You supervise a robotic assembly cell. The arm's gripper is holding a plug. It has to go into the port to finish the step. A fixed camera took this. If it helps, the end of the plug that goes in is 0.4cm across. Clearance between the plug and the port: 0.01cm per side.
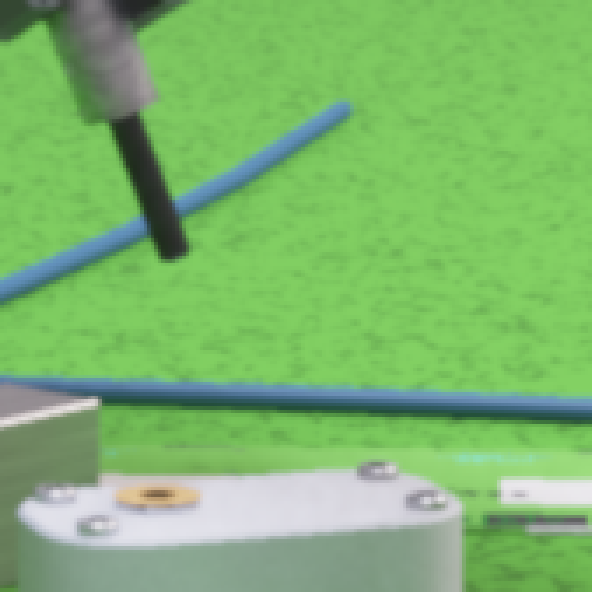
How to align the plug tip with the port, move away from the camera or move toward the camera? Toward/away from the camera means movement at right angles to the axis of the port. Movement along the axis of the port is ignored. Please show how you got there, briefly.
Bottom at [176, 258], port at [157, 495]
Gap along the axis ≈ 26.5 mm
Pushed straight in, it lands at [177, 484]
Its miss has a component of 10.7 px away from the camera
Scale that way ≈ 1.97 px/mm
Offset = 10.7 / 1.97 = 5.4 mm
Final answer: Toward
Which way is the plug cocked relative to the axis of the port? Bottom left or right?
Right
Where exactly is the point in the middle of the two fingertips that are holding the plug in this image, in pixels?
[84, 21]
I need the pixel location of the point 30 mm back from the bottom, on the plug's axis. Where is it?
[83, 11]
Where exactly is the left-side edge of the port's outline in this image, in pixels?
[138, 495]
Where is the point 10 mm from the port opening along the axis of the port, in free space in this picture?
[157, 409]
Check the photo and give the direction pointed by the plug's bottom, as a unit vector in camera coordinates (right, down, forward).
[0.31, 0.91, 0.25]
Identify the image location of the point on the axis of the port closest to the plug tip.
[156, 267]
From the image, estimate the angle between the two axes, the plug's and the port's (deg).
20°
